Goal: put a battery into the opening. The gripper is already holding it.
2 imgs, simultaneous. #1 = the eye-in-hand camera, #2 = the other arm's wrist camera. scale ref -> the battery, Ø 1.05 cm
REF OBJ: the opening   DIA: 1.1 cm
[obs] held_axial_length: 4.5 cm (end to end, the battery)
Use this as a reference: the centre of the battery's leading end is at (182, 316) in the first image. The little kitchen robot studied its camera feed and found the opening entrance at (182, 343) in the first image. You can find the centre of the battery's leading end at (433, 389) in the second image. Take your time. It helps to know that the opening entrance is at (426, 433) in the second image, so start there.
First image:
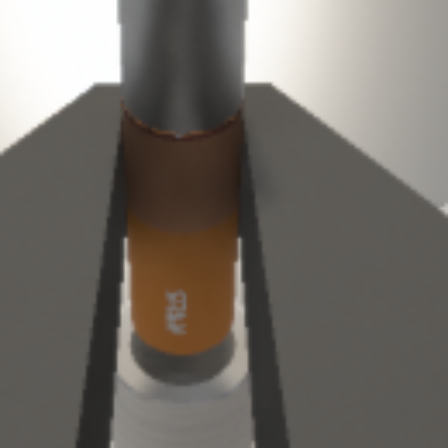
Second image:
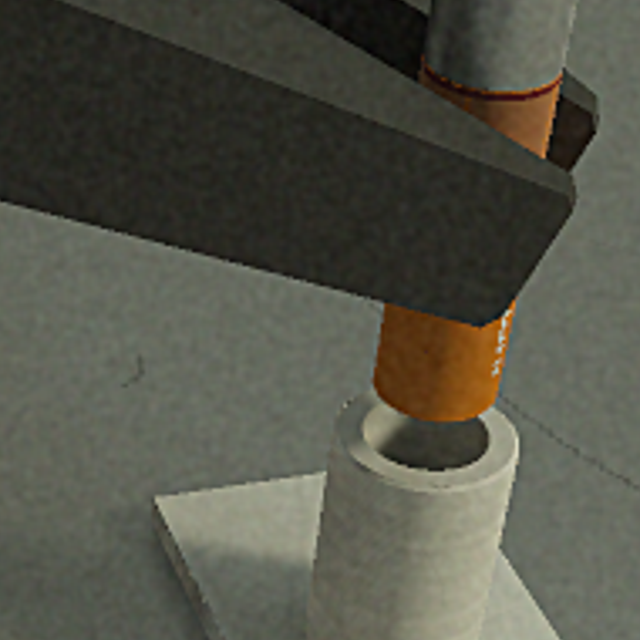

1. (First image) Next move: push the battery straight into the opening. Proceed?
Yes. It's lined up and straight, so push it straight in.
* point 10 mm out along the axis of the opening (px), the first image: (182, 280)
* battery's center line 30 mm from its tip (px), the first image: (182, 90)
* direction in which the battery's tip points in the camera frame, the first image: [0.00, 0.75, 0.66]
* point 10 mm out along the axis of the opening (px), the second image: (443, 333)
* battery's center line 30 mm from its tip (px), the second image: (493, 55)
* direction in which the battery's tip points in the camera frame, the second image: [-0.02, 0.72, 0.70]
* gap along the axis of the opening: 4 mm
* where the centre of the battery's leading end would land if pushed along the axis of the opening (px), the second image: (426, 433)
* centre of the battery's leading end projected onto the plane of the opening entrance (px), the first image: (182, 343)
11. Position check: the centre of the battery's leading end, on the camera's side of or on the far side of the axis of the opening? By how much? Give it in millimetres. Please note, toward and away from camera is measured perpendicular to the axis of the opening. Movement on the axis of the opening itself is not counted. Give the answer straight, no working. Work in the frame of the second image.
0 mm
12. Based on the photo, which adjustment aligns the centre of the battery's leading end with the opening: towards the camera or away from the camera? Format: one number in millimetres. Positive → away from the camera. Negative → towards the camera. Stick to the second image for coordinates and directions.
0
